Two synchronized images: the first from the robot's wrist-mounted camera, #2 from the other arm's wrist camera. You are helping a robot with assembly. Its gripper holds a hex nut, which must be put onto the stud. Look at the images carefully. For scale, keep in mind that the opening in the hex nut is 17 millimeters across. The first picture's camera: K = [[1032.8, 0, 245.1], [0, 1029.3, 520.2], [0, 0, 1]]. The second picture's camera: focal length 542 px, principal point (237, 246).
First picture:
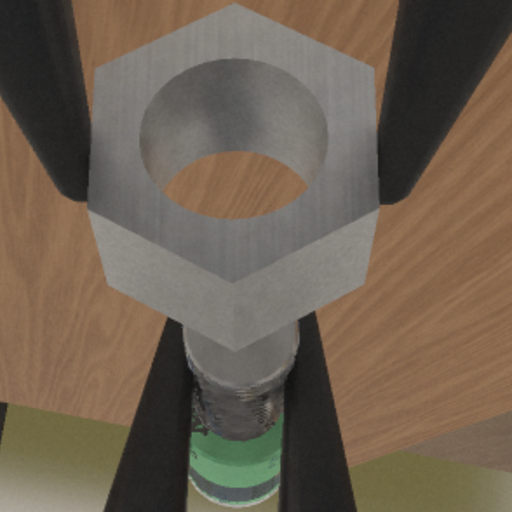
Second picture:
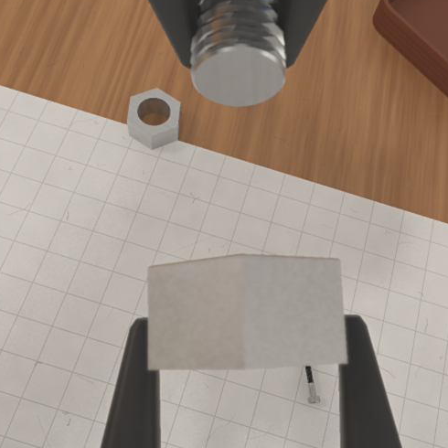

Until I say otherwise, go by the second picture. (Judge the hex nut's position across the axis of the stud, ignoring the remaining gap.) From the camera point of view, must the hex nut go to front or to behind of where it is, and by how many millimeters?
To front, 2 mm
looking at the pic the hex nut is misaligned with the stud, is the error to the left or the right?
to the right
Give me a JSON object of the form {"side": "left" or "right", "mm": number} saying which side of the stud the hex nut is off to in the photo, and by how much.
{"side": "right", "mm": 1}
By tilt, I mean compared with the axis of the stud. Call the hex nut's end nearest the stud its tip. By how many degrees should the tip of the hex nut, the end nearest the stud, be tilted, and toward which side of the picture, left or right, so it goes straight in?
2° to the right
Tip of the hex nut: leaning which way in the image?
Left
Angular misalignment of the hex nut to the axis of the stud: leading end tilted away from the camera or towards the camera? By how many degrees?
10° towards
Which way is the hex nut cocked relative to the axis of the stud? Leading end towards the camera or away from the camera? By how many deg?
10° towards
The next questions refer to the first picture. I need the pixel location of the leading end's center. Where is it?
(236, 221)
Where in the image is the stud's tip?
(240, 330)
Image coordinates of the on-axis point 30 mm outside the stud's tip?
(243, 244)
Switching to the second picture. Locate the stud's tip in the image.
(238, 80)
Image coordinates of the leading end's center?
(245, 269)
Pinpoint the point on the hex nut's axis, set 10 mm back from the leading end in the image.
(247, 338)
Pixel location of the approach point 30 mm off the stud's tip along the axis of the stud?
(239, 254)
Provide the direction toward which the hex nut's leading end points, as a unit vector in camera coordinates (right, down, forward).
[-0.03, -0.99, 0.17]
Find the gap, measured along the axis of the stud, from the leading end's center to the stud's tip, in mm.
32
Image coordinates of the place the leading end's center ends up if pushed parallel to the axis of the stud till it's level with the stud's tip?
(243, 87)
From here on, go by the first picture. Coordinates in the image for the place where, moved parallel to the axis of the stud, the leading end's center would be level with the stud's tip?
(235, 316)
